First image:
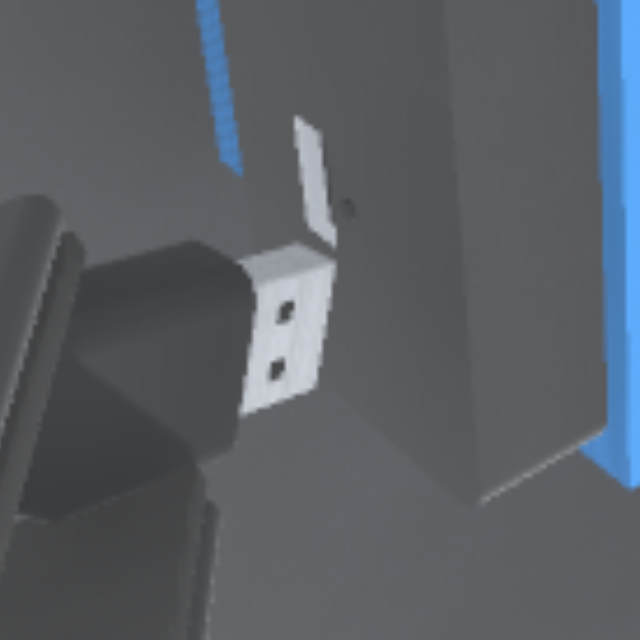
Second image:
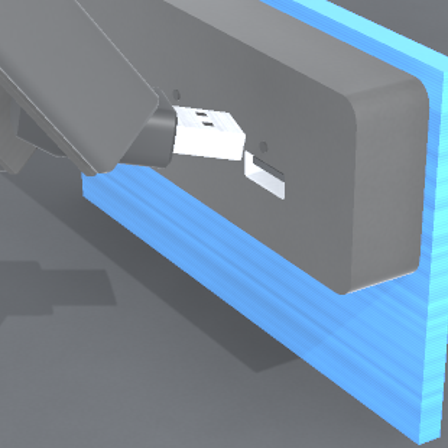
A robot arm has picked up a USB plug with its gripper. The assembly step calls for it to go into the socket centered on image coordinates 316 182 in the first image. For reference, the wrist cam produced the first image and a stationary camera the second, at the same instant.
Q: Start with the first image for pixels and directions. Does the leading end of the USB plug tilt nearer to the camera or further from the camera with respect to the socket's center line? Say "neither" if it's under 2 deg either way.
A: further
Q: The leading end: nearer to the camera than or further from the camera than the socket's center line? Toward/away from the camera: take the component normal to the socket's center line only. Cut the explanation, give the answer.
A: nearer
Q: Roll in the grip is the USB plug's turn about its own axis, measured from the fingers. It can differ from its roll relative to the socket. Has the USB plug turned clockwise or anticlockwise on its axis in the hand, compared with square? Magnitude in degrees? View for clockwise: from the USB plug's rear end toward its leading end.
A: 21 deg clockwise
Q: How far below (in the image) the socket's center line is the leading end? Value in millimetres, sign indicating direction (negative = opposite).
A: 10.0
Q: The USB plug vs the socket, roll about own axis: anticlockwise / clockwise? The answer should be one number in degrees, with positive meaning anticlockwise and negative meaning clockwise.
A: 2
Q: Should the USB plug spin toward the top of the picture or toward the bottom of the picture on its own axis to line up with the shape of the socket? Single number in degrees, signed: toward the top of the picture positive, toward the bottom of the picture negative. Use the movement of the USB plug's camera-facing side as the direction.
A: -2
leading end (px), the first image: (307, 315)
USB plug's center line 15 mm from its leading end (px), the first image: (180, 357)
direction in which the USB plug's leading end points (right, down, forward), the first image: [0.65, -0.18, 0.74]
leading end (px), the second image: (235, 136)
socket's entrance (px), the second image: (264, 175)
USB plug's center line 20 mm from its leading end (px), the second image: (116, 122)
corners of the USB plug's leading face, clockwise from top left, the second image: (230, 112), (246, 134), (241, 161), (225, 138)
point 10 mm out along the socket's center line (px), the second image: (215, 188)
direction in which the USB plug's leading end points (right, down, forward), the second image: [0.95, 0.06, 0.31]
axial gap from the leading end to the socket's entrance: 8.5 mm
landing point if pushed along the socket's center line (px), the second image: (278, 125)
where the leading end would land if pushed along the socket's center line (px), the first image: (389, 274)
